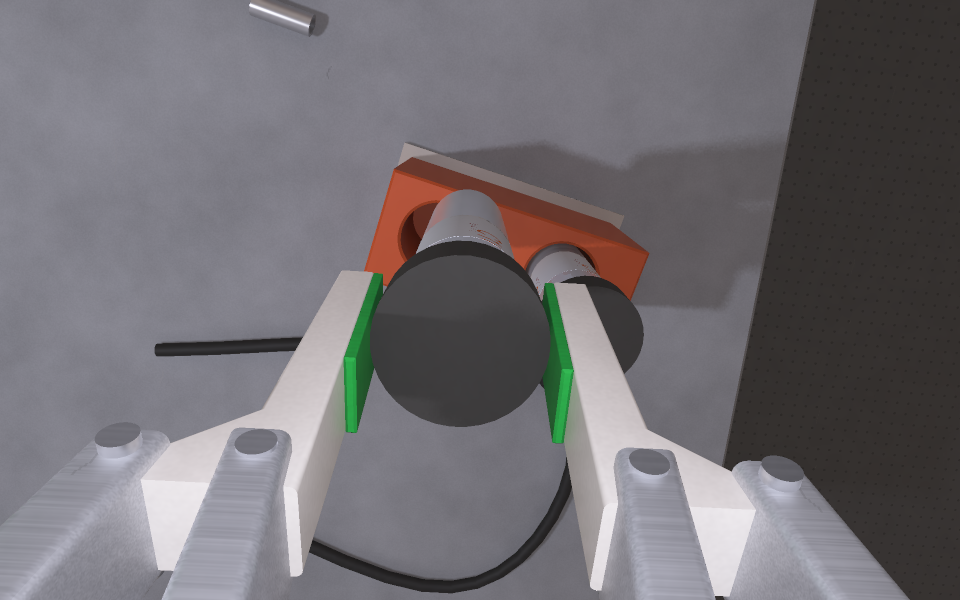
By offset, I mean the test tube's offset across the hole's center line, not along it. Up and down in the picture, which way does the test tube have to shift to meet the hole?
Down

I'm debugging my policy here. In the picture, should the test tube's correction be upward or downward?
Downward

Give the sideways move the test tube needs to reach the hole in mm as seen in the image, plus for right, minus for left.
-11 mm

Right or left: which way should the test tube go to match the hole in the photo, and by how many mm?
Left, 11 mm
